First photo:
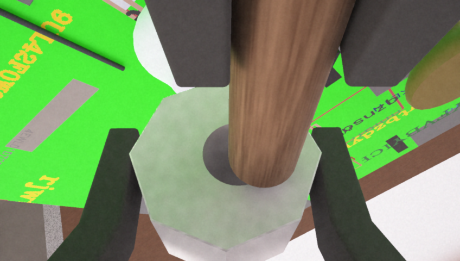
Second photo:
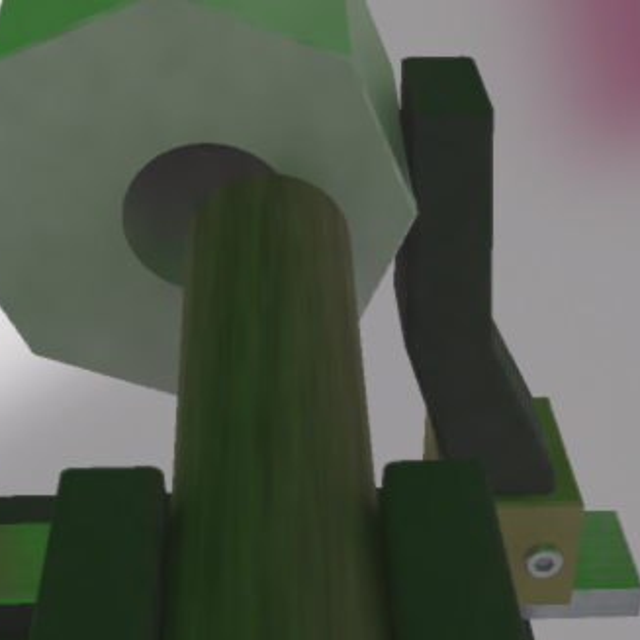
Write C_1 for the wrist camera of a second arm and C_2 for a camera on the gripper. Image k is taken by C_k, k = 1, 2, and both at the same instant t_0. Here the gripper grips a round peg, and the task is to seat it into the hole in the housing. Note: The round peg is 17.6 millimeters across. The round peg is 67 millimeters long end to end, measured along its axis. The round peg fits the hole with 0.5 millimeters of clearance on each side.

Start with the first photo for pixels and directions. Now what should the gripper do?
Move the round peg 6.5 mm to the left and 1.1 mm away from the viewer. Then guide it straight in.
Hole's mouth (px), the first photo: (237, 152)
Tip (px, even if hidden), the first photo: (262, 159)
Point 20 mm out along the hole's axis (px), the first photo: (240, 110)
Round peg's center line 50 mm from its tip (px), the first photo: (289, 5)
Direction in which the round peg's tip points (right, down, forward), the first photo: [-0.01, 0.52, 0.86]
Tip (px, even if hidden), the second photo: (268, 235)
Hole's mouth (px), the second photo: (209, 220)
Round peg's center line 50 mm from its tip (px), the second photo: (275, 579)
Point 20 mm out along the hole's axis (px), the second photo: (204, 334)
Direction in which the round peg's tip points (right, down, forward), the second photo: [-0.03, -0.68, 0.73]
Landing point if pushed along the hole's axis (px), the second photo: (268, 235)
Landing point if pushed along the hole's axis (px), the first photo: (261, 159)
